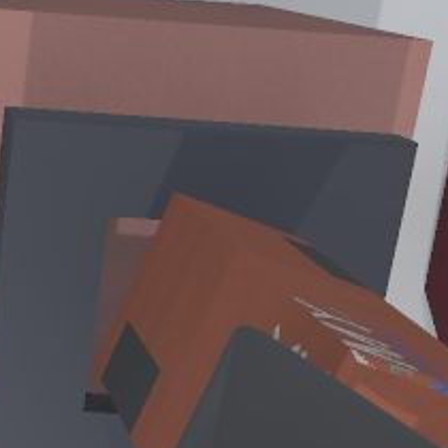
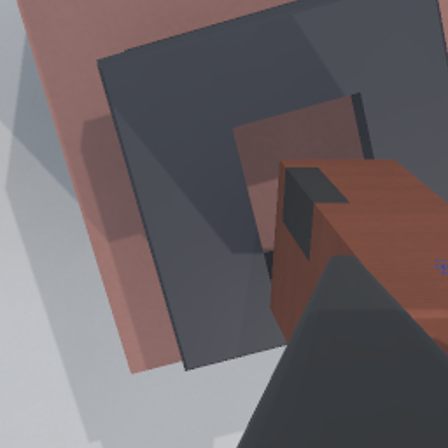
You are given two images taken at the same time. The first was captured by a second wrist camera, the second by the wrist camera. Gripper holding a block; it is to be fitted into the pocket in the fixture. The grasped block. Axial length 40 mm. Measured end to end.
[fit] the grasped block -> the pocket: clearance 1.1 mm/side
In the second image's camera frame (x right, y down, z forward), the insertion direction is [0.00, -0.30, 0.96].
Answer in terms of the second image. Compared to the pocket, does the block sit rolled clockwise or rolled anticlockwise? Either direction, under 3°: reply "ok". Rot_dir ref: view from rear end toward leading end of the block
clockwise
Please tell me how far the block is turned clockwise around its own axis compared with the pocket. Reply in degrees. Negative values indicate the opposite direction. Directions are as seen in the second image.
+16
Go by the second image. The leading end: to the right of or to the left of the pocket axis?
right
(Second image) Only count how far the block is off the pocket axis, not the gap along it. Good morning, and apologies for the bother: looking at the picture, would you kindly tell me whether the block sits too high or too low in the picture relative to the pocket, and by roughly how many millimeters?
Too low, by 4 mm
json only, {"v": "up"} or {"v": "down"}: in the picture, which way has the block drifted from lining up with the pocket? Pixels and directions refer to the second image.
{"v": "down"}
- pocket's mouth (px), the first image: (172, 321)
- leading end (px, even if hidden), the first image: (194, 301)
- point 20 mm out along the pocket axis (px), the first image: (235, 404)
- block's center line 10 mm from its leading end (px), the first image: (227, 339)
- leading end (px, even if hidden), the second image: (329, 234)
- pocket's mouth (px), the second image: (314, 190)
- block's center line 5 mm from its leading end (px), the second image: (341, 249)
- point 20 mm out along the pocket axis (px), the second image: (364, 252)
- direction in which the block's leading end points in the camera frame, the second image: [0.00, -0.29, 0.96]
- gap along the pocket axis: 5 mm
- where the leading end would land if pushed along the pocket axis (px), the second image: (318, 219)
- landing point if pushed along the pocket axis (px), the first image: (180, 285)
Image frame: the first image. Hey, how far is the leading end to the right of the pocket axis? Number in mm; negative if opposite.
+1
